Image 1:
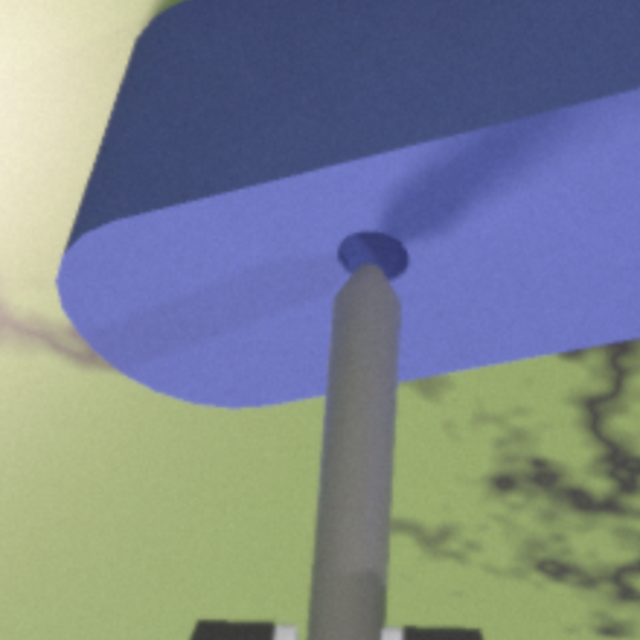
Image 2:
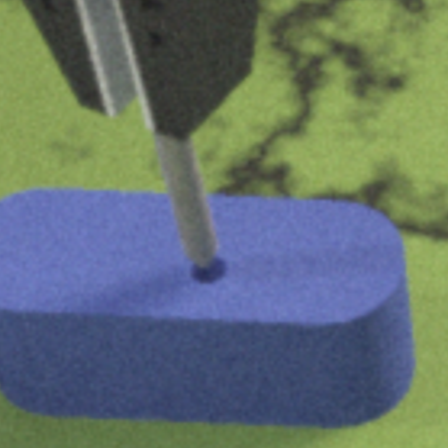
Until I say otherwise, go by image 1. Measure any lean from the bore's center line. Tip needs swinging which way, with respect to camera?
Away from the camera.
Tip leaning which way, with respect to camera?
Toward the camera.
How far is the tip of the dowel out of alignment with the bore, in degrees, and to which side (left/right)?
5.5 degrees, left
